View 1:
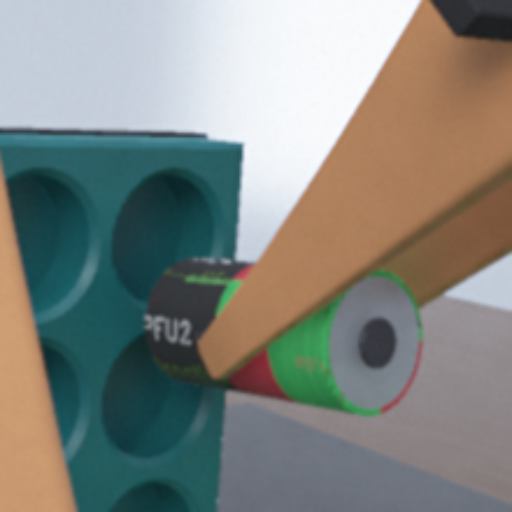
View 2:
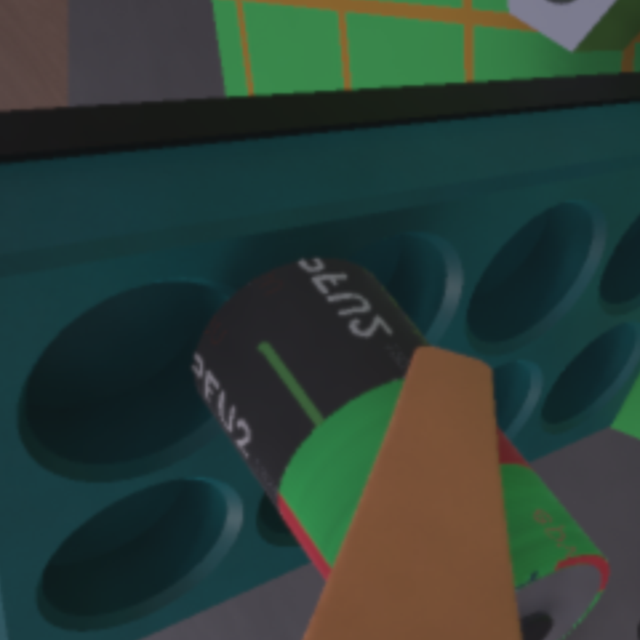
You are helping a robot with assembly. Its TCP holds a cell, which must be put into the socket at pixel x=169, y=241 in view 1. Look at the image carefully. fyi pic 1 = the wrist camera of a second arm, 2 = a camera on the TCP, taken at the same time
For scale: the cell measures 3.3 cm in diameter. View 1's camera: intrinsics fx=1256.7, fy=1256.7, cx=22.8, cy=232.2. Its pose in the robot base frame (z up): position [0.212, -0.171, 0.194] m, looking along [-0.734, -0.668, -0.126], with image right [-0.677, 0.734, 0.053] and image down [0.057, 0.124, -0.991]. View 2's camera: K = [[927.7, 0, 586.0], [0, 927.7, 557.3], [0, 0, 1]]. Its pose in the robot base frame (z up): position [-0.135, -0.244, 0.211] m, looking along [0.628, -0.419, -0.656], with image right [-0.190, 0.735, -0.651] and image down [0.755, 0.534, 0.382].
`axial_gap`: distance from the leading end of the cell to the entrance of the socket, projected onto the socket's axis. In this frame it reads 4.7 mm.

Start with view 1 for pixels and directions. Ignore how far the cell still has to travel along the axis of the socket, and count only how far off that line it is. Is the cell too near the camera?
No
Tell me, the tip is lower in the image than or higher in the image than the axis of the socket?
Lower
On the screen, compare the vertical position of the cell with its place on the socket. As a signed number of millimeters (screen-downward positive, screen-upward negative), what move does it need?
-19 mm
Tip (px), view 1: (193, 320)
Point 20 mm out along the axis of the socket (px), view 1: (221, 252)
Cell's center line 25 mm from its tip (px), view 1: (260, 328)
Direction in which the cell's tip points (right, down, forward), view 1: [-0.56, -0.03, 0.83]
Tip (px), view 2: (295, 344)
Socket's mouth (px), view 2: (153, 386)
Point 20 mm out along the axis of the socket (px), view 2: (229, 477)
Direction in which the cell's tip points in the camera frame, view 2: [-0.59, -0.73, 0.33]
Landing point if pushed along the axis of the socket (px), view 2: (278, 325)
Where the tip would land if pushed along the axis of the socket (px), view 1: (181, 316)
